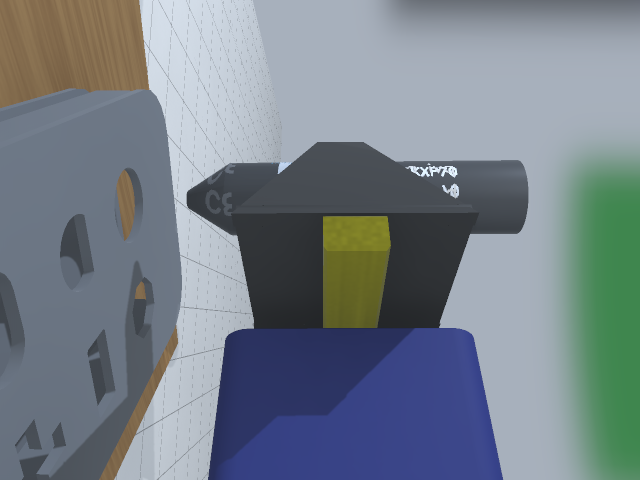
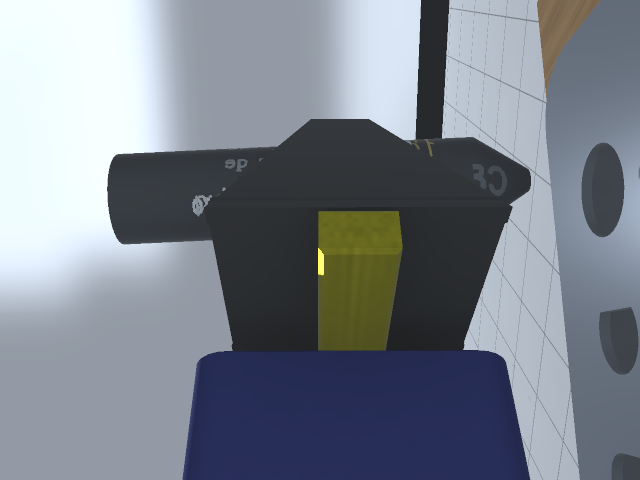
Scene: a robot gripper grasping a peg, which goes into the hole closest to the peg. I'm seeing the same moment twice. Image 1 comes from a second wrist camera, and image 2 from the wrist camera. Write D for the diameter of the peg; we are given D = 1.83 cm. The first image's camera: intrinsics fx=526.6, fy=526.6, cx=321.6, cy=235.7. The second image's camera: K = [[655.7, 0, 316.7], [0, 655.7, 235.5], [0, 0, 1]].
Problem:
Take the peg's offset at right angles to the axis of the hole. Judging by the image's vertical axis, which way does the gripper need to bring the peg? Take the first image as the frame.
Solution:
Down
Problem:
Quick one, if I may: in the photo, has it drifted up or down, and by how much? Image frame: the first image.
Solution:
Up, 2 mm
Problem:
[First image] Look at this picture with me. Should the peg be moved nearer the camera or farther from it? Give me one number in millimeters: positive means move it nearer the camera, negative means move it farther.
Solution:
+2 mm
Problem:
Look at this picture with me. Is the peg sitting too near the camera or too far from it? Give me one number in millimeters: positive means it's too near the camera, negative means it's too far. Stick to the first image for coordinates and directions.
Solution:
-2 mm
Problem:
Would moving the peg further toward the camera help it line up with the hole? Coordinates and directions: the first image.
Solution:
Yes
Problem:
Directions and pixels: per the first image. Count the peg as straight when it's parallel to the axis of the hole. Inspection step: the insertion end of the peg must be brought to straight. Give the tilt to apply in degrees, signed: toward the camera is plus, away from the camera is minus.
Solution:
2°
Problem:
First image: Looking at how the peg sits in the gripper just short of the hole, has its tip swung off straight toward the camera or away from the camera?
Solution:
Its tip has swung 2° away from the camera.
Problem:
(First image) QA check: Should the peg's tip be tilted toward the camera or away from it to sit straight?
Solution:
The tip should be tilted 2° toward the camera.
